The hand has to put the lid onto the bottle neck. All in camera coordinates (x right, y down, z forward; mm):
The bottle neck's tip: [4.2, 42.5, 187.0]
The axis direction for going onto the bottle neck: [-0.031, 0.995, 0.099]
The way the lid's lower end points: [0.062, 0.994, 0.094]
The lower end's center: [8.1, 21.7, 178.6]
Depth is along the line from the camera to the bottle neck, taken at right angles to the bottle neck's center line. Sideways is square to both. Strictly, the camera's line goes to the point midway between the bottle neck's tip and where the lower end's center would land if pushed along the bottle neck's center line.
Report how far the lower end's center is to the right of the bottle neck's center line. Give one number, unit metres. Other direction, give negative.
0.0034
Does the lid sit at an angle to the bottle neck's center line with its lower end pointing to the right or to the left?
Right
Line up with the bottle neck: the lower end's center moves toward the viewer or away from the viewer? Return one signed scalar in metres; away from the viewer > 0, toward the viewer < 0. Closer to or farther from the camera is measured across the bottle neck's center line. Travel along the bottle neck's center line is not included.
0.0062
